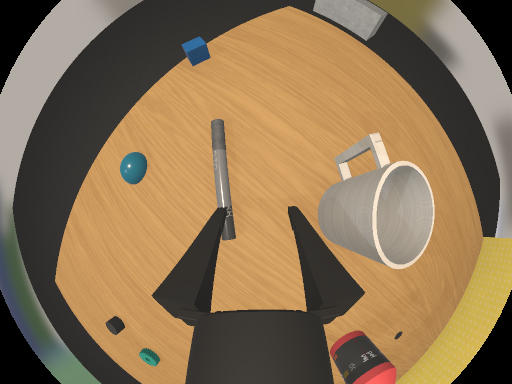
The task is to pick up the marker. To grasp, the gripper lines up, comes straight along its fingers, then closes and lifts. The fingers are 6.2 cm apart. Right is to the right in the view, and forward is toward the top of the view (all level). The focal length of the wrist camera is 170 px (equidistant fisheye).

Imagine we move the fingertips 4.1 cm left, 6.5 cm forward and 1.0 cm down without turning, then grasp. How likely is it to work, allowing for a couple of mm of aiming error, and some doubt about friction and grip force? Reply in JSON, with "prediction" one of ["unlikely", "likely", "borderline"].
{"prediction": "borderline"}

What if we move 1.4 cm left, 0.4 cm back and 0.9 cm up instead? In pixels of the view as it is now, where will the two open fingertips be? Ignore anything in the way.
(210, 213) and (275, 213)

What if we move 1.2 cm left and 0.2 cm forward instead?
(215, 207) and (276, 207)
